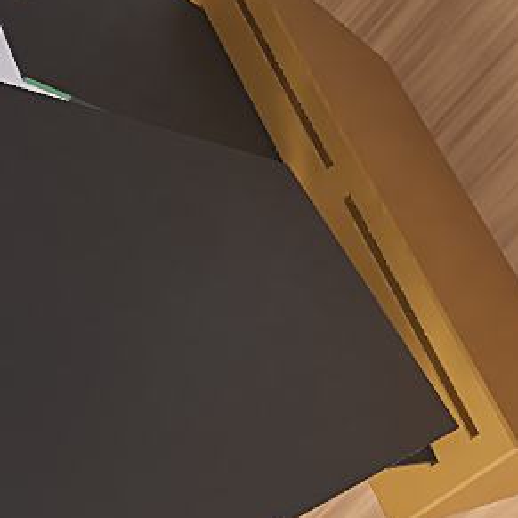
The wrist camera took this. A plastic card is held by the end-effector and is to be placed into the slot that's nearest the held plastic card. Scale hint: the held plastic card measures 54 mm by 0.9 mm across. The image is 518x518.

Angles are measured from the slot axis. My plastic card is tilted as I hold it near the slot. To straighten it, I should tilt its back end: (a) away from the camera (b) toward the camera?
a
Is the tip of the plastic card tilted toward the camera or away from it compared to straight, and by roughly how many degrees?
Away from the camera, 9°
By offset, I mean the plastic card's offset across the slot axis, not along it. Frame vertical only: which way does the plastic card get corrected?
Toward the bottom
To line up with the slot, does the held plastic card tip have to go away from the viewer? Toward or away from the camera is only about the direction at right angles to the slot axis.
Yes
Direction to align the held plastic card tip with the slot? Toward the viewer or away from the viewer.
Away
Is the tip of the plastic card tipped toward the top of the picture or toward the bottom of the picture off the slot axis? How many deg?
8° up
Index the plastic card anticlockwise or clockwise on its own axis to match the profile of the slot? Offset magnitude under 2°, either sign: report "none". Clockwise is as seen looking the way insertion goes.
none
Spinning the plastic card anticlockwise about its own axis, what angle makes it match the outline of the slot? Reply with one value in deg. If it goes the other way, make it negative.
0
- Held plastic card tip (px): (371, 295)
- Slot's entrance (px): (406, 309)
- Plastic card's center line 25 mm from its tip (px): (280, 297)
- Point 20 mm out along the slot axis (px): (338, 292)
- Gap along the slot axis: 12.7 mm
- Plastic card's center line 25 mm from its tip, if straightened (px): (262, 266)
